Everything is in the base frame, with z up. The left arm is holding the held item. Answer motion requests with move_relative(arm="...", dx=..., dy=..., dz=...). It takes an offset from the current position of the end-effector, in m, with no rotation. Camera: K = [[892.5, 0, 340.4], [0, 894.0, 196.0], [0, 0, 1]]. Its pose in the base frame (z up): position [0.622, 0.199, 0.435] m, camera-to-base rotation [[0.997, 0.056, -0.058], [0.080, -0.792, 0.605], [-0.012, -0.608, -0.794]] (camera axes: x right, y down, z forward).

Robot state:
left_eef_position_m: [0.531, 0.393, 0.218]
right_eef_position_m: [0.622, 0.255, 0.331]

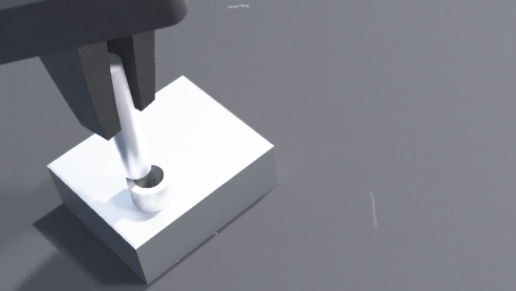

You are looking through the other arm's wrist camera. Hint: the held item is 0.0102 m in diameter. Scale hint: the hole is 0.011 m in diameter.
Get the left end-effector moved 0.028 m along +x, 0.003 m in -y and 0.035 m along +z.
move_relative(arm="left", dx=0.028, dy=-0.003, dz=0.035)

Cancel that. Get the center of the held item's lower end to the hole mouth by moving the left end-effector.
move_relative(arm="left", dx=0.005, dy=-0.002, dz=-0.001)
